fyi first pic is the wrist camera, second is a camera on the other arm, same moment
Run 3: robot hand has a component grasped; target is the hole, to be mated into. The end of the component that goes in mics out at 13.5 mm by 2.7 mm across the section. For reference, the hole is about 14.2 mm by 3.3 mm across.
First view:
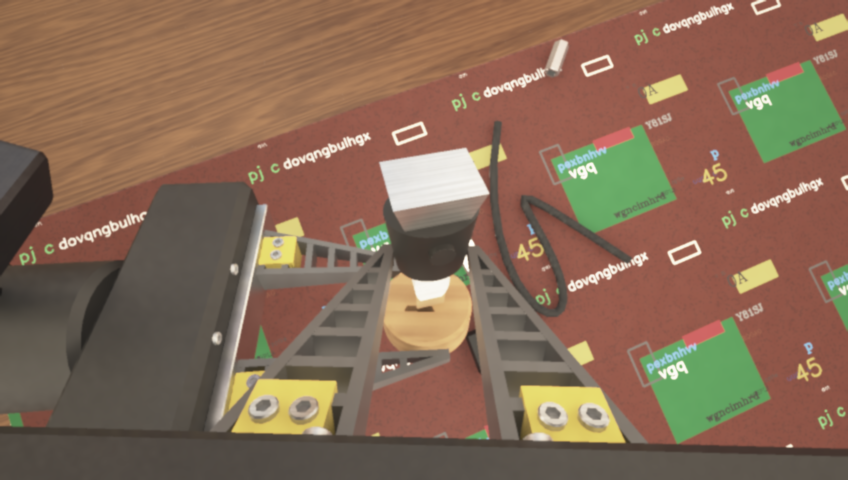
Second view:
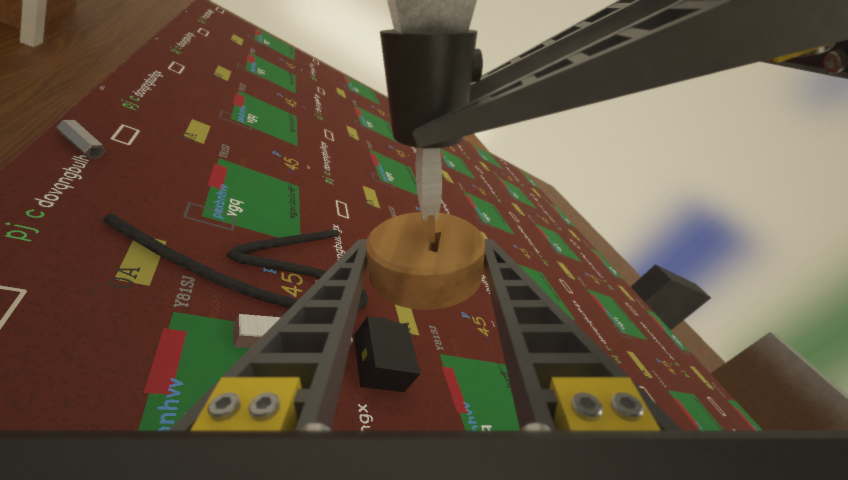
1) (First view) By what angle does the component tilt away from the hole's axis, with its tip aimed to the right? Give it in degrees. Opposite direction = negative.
0.0
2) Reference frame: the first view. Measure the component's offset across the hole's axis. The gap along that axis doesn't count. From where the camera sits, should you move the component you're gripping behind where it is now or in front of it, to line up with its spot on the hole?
In front
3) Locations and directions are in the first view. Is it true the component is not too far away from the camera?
No
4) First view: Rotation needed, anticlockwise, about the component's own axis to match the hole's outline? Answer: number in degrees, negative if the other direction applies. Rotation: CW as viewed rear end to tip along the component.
-16.3
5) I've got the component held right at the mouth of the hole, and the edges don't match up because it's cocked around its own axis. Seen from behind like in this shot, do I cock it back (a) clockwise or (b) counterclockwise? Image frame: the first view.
a
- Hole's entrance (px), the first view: (419, 308)
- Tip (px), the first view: (429, 303)
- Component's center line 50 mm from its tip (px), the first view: (431, 236)
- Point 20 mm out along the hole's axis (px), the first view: (419, 285)
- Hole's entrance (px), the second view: (434, 241)
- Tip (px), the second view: (428, 234)
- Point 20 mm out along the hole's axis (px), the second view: (435, 190)
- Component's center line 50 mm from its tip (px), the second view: (428, 90)
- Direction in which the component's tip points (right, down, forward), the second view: [0.01, 0.85, 0.52]
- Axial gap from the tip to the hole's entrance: 0.02 cm
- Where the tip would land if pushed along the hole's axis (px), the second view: (428, 234)
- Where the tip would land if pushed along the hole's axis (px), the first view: (429, 303)
